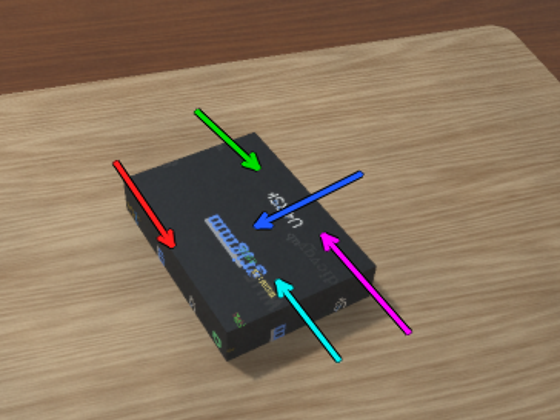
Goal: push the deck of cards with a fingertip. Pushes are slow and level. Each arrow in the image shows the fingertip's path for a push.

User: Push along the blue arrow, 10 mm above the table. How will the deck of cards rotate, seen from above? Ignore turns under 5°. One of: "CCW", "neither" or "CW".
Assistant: neither
